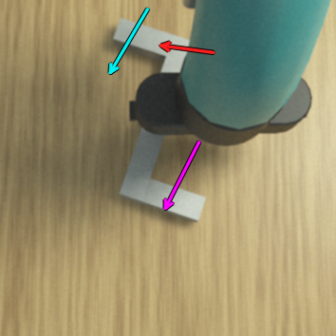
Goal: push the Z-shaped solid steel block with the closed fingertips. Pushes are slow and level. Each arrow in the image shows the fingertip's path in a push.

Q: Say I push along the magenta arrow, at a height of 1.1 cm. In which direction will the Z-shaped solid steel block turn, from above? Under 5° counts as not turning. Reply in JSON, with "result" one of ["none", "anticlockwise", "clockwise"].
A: {"result": "clockwise"}
